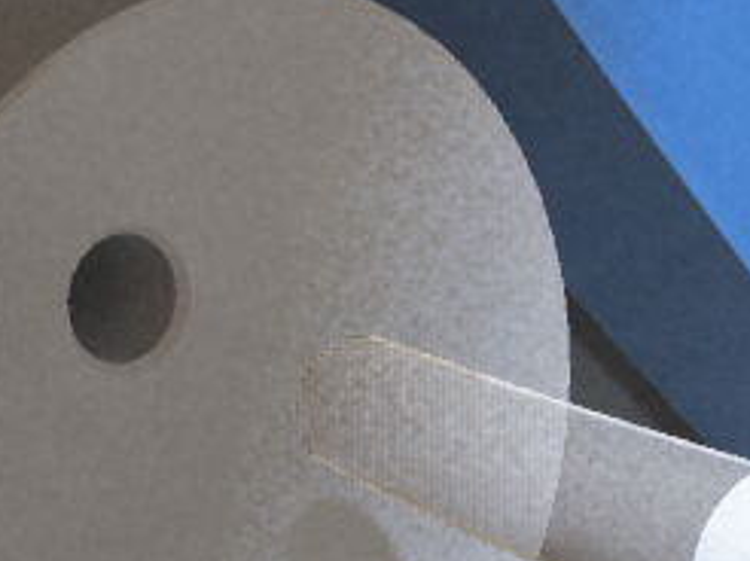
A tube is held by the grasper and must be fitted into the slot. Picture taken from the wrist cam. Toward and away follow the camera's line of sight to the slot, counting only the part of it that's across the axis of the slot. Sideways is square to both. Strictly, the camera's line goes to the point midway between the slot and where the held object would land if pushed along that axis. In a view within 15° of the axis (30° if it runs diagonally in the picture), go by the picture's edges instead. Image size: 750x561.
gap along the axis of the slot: 23.1 mm
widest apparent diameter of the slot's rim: 132 px
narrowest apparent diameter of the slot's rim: 107 px
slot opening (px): (129, 300)
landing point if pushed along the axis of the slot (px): (151, 339)
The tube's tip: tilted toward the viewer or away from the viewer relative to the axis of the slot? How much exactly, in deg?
7° away
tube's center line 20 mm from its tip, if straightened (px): (576, 459)
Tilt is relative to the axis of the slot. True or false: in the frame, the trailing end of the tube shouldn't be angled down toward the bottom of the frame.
True
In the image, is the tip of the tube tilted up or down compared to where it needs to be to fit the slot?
up
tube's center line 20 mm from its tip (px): (544, 480)
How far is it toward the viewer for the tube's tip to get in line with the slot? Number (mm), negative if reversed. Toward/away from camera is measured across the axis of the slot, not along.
3.2
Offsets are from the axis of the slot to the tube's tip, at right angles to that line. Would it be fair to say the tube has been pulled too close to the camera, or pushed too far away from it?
pushed
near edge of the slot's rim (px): (76, 283)
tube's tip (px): (350, 400)
